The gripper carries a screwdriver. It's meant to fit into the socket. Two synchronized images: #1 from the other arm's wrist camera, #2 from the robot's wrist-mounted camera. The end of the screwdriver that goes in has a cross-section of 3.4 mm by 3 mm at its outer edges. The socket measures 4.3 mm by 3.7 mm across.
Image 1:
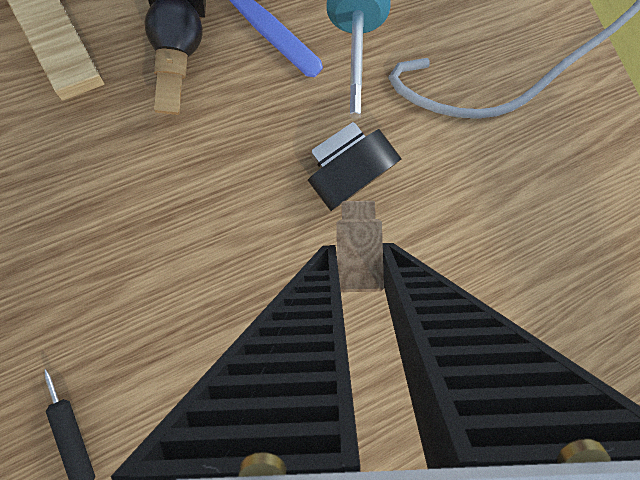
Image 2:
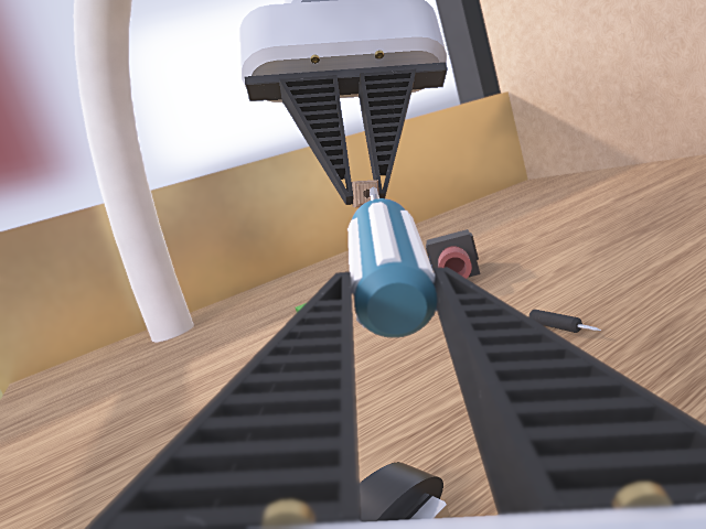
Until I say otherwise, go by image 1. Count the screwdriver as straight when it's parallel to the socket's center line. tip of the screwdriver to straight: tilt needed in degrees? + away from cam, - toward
+17.4°

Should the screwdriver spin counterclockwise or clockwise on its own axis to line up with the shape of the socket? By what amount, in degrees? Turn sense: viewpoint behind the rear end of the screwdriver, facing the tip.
Hard to tell from this view: somewhere between 7.0° clockwise and 27.0° counterclockwise. I'd look again from closer, or from another side.

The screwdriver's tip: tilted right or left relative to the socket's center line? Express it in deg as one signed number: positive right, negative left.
-2.6

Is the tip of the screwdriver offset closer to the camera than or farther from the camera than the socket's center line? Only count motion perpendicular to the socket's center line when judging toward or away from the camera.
closer
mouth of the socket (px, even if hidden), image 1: (357, 203)
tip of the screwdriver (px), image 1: (355, 115)
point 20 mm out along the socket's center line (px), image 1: (355, 133)
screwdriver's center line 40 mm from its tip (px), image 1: (358, 12)
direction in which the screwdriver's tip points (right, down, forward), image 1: [-0.05, 0.92, -0.39]
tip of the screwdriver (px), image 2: (373, 190)
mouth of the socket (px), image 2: (367, 193)
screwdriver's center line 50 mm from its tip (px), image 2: (382, 236)
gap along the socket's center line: 24.6 mm
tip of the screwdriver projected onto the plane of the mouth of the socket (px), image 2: (367, 191)
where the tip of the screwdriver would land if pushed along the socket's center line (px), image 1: (357, 203)

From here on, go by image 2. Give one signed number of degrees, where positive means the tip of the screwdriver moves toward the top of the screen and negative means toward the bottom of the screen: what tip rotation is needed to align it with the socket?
-17.4
